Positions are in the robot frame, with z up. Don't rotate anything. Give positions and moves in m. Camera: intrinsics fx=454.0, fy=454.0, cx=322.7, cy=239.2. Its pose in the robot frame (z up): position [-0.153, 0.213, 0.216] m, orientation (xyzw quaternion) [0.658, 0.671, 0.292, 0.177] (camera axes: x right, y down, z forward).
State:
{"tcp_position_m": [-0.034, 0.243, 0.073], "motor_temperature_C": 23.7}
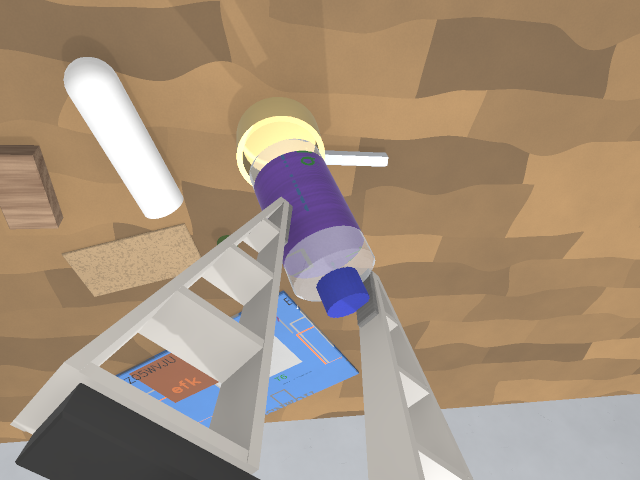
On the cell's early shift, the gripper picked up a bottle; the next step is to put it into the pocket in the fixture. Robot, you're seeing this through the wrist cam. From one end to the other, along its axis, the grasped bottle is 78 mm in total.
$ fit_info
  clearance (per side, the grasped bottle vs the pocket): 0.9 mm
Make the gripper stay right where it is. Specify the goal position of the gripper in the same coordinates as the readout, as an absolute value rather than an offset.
[-0.034, 0.243, 0.073]
